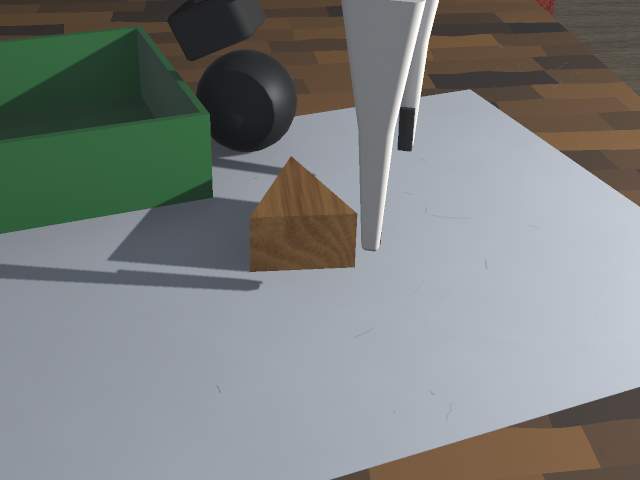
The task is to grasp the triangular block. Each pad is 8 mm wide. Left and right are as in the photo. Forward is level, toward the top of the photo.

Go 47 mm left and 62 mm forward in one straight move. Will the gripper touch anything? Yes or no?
Yes
